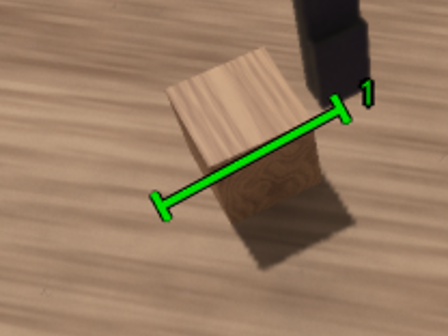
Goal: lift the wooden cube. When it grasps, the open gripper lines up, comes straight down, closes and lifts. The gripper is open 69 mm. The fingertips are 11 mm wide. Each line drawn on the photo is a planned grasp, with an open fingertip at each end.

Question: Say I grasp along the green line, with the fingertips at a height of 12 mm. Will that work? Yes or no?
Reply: Yes
